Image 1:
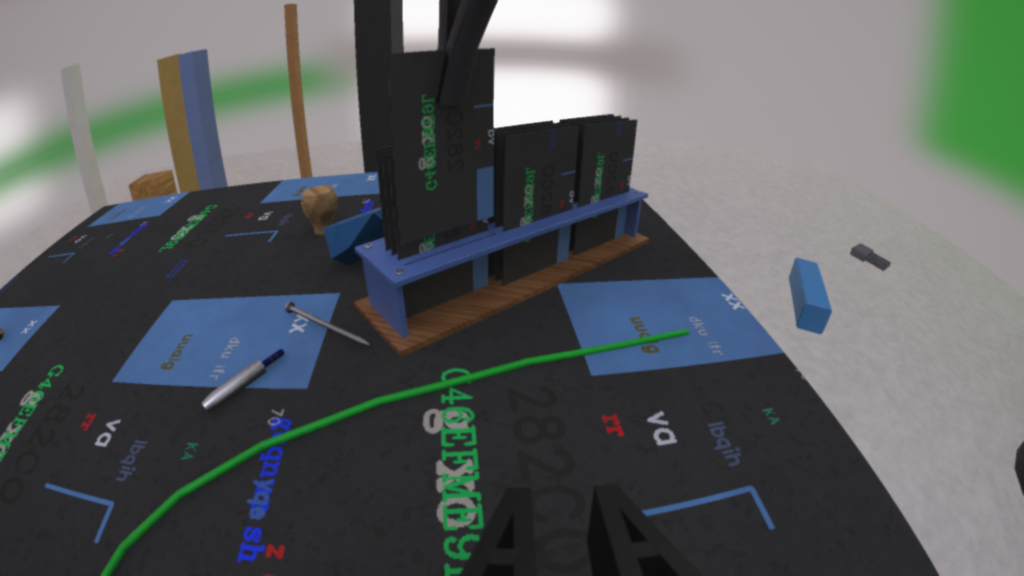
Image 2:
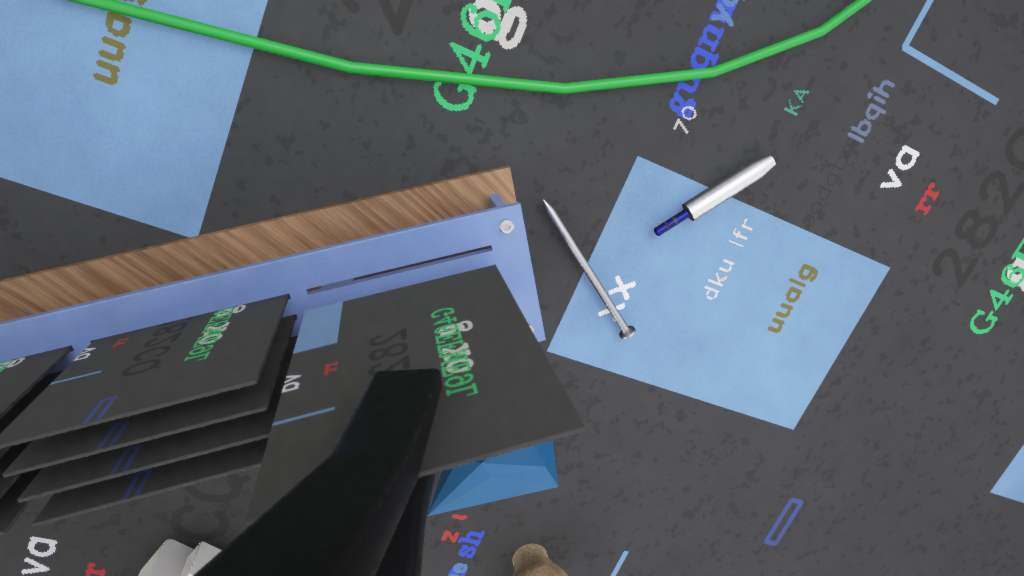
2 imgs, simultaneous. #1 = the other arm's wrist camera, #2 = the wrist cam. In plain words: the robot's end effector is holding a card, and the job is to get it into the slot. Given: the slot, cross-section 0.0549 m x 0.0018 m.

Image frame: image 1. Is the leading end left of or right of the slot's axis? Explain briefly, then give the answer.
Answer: Leading end at (449, 229), slot at (452, 248)
Gap along the axis ≈ 9.2 mm
Pushed straight in, it lands at (450, 246)
Its miss has a component of 1.8 px left
Scale that way ≈ 2.01 px/mm
Offset = 1.8 / 2.01 = 0.9 mm
So: Left
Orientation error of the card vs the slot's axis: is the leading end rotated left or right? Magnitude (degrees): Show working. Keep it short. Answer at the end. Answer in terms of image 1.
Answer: Leading end at (449, 229)
50 mm back along its center line: (446, 128)
If it were straight, that would be at (446, 128)
The difference has a component of 0.2 px left
At about 2.23 px/mm, that's 0.2 / 2.23 = 0.1 mm
Its back end leans asin(0.1 / 50) = 0° that way
So: 0°
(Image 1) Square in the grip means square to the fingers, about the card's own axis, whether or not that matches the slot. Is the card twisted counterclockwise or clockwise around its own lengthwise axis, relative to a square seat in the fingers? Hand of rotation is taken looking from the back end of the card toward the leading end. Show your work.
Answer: Across its leading end, its midline runs from (404, 244) to (490, 216)
Square in the fingers, that would run from (401, 242) to (493, 218)
So it's rolled about 6° counterclockwise
So: Counterclockwise
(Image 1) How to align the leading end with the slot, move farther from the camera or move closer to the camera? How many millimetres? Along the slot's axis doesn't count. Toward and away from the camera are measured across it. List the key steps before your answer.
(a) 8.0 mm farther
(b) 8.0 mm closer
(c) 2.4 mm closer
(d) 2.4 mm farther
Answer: Image 1: leading end at (449, 229), slot at (452, 248)
Image 2: leading end at (402, 288), slot at (401, 269)
Let g be the gap along the axis, d the offset away from image 1's camera, and s the offset to the right in image 1
s ≈ -0.9 mm
In image 1 it looks 9.3 mm out along the axis: 0.89 g + 0.45 d = 9.3
In image 2 it looks 5.3 mm out along the axis: 0.31 g + 0.87 d - 0.38 s = 5.3
Solving: g = 9.2 mm, d = 2.4 mm
So: c
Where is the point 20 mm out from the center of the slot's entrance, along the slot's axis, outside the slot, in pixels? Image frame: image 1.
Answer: (450, 210)
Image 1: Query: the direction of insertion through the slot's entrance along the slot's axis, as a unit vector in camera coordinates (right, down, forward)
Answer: [-0.02, 0.85, 0.52]
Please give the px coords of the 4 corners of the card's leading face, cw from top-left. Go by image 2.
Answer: (310, 309), (490, 265), (491, 268), (311, 312)
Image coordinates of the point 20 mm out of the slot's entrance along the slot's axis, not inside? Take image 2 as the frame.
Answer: (403, 293)
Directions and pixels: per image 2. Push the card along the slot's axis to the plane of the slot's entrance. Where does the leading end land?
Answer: (401, 277)
